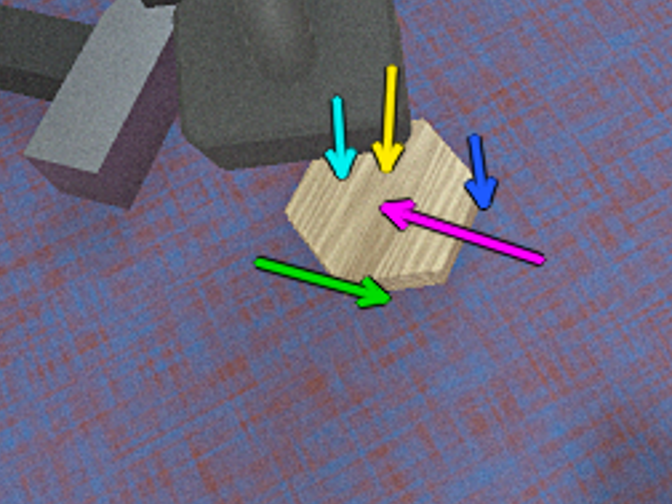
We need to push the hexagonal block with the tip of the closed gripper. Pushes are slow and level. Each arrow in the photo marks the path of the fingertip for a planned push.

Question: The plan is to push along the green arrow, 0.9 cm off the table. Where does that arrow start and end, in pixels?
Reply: From [258, 262] to [384, 297]

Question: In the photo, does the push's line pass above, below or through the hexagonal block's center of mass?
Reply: Below it

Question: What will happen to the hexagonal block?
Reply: It slides, and turns counterclockwise by about 20° (seen from above).
